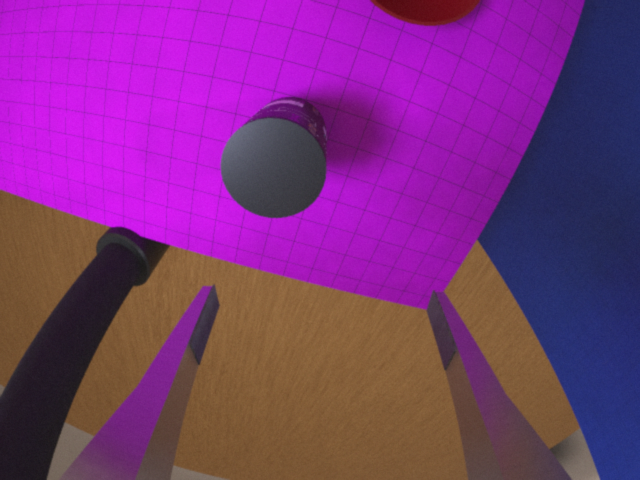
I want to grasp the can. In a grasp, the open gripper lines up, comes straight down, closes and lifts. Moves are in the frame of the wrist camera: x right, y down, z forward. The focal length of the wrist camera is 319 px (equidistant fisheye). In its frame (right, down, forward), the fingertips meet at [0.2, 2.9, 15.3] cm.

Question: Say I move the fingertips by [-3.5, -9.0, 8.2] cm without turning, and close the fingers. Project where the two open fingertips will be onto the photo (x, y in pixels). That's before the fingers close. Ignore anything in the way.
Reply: [210, 161] and [347, 161]

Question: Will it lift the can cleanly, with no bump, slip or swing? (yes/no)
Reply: yes

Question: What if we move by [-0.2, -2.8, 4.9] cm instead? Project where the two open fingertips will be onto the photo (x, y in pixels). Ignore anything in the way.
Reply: [236, 239] and [401, 244]

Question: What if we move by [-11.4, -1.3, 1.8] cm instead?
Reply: [75, 262] and [215, 271]

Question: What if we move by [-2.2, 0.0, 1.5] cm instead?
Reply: [189, 289] and [382, 296]

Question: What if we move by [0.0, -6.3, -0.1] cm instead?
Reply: [217, 170] and [430, 175]
